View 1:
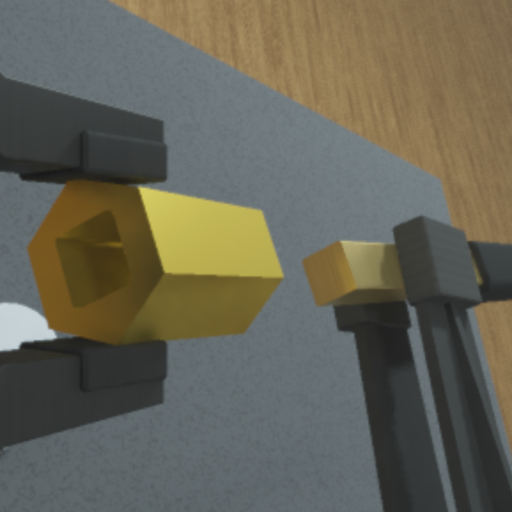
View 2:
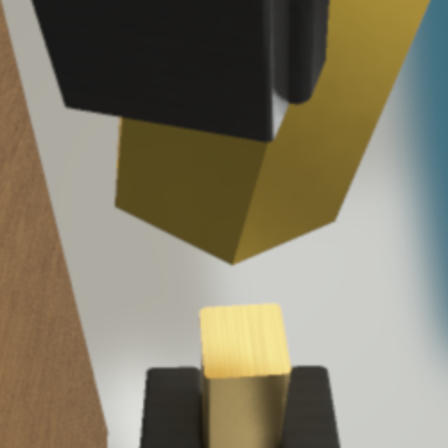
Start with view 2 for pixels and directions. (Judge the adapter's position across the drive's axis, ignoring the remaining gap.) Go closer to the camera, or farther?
Closer.
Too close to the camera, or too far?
Too far.
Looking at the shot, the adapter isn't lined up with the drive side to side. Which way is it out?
Left
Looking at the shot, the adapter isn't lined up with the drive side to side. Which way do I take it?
Right
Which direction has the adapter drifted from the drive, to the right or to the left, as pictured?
It has drifted to the left.
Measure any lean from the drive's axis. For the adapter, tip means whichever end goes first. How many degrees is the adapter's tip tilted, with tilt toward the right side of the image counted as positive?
-9°
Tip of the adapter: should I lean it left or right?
Right.
